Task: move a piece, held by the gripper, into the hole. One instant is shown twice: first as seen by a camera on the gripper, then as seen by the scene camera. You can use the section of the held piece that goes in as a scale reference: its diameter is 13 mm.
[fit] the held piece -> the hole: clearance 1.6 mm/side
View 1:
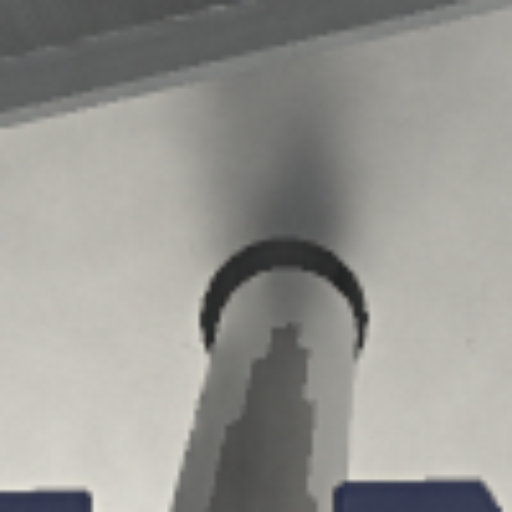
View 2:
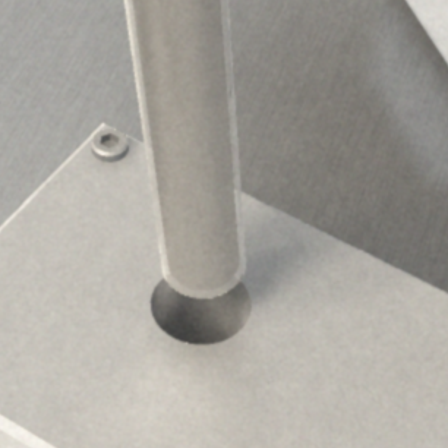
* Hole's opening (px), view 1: (284, 320)
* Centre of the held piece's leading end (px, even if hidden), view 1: (287, 333)
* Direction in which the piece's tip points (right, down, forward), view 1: [0.03, -0.33, 0.94]
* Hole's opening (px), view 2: (200, 304)
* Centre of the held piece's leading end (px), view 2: (204, 269)
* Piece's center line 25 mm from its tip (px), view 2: (192, 156)
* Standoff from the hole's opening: 9 mm
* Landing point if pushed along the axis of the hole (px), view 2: (202, 303)
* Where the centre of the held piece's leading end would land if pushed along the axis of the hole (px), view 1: (284, 316)

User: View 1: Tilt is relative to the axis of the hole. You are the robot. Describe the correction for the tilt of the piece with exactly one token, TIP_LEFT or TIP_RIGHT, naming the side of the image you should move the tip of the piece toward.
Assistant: TIP_LEFT

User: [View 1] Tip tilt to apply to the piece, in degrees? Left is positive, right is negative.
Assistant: +4.3°

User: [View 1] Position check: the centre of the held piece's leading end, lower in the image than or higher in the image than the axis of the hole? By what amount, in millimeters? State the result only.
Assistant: 0 mm

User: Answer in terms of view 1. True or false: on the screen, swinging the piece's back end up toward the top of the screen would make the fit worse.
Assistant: False

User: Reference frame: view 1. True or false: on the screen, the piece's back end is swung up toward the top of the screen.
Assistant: False

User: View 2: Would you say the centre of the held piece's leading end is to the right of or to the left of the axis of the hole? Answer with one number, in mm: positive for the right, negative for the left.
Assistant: 0

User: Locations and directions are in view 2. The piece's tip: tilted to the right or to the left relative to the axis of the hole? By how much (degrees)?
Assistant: 5.5° right

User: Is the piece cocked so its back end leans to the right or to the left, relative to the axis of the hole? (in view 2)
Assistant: Left
